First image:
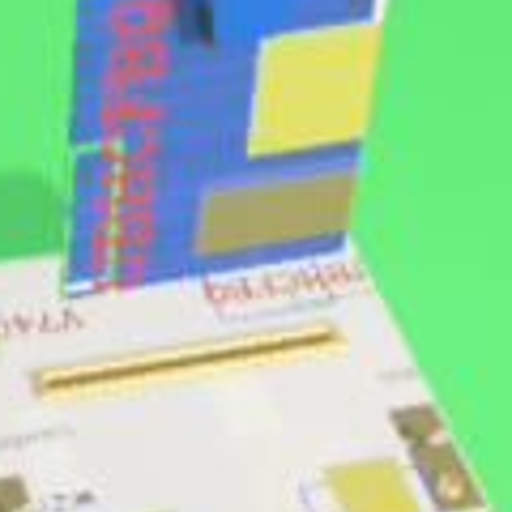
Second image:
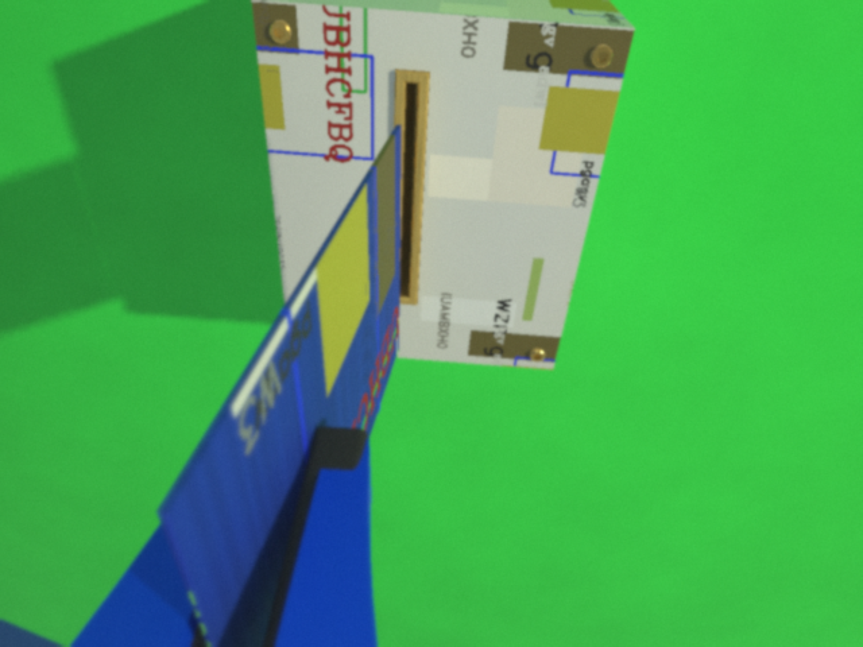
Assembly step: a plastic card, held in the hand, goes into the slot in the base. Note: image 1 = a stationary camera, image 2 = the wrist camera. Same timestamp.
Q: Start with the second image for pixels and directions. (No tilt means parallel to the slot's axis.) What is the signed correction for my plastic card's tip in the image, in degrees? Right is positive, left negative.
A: -6.1°
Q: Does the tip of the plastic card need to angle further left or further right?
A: Further left
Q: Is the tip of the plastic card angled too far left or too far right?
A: Too far right
